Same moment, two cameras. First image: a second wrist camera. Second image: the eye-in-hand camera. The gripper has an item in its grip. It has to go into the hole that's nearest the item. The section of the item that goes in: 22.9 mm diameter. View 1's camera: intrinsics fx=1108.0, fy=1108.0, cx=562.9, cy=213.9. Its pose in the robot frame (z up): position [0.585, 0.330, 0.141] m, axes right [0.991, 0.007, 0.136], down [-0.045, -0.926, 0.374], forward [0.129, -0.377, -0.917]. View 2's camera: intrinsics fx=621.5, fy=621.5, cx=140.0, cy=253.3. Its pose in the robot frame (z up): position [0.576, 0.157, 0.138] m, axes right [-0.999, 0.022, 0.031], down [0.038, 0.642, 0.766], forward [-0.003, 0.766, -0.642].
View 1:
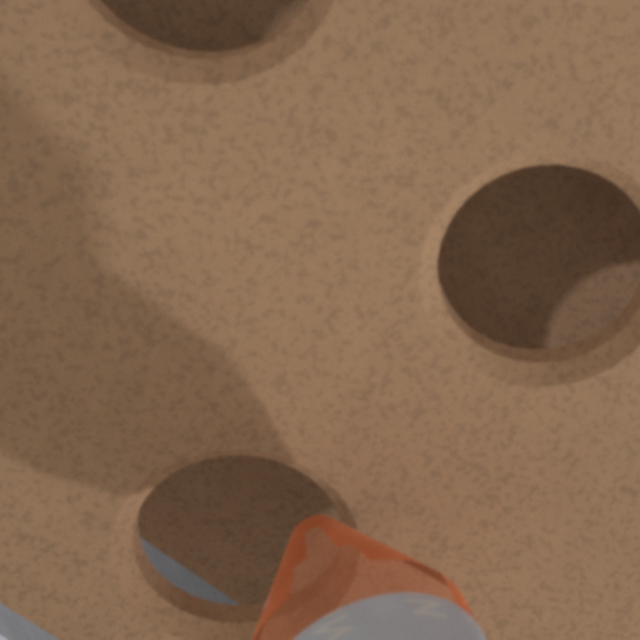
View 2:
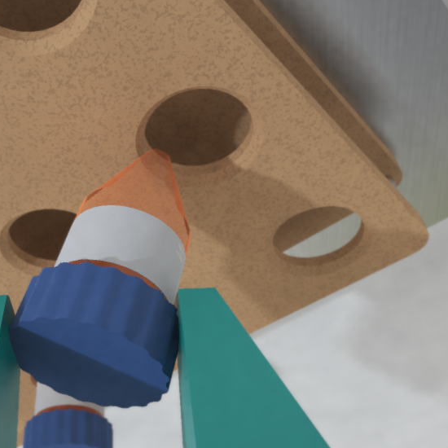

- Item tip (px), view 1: (315, 536)
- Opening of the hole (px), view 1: (237, 553)
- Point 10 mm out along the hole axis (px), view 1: (224, 614)
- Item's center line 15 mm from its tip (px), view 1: (346, 622)
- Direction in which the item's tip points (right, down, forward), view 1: [-0.40, -0.33, 0.85]
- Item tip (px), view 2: (157, 159)
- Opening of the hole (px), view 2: (199, 140)
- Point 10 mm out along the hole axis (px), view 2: (203, 171)
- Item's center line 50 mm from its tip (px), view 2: (90, 353)
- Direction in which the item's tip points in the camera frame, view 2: [0.24, -0.76, 0.61]
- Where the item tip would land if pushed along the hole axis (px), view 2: (157, 152)
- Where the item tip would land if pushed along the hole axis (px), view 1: (316, 525)

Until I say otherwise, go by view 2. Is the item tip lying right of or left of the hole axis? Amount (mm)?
Left, 9.5 mm

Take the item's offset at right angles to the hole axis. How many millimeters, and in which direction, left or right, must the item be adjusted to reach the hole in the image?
9.5 mm, right

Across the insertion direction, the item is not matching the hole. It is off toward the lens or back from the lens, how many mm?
Back from the lens, 2.0 mm.

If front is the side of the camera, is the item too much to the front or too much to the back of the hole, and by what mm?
Too much to the back, 2.0 mm.

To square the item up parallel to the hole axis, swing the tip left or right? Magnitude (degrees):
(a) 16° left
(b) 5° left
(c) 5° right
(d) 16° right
a

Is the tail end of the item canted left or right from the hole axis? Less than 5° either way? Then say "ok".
Left

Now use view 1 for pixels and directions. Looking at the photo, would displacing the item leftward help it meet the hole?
Yes
